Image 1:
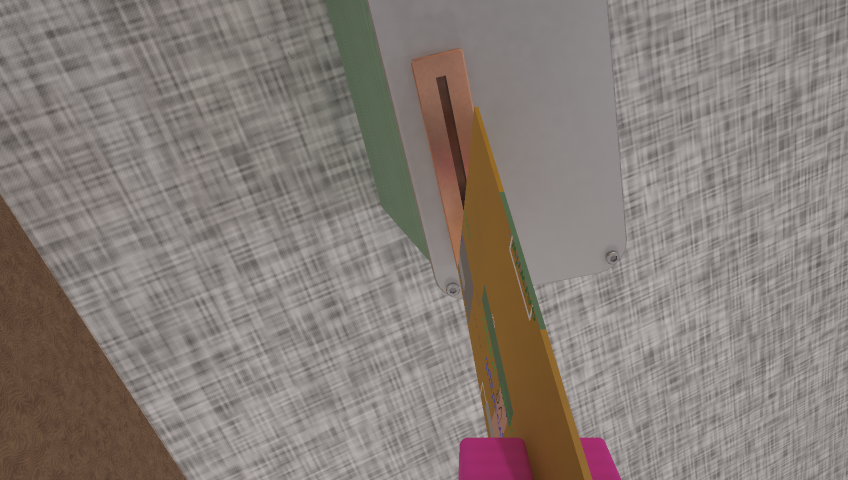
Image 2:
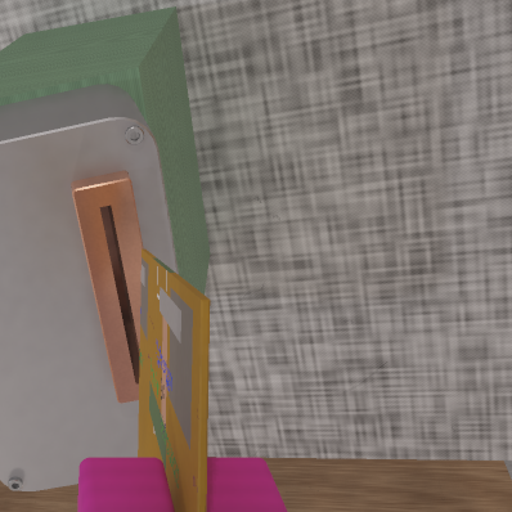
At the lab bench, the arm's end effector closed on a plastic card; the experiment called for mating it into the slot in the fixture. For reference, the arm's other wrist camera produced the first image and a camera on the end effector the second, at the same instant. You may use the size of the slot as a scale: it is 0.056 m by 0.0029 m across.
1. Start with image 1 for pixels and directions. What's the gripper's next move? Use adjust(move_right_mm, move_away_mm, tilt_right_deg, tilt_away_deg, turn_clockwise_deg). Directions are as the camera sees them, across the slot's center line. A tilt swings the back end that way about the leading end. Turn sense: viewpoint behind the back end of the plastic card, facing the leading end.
adjust(0.2, 0.1, 1, -24, -13)
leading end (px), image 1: (466, 199)
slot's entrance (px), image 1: (459, 169)
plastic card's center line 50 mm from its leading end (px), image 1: (506, 377)
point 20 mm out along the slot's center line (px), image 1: (464, 189)
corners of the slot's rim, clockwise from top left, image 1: (435, 77), (445, 75), (480, 250), (472, 252)
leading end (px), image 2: (141, 367)
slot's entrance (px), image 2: (124, 300)
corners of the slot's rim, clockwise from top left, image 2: (99, 207), (111, 205), (145, 382), (135, 384)
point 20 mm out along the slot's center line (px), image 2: (134, 343)
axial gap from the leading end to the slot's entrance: 29.4 mm
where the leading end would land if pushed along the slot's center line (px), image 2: (124, 300)
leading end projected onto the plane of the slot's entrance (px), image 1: (459, 169)
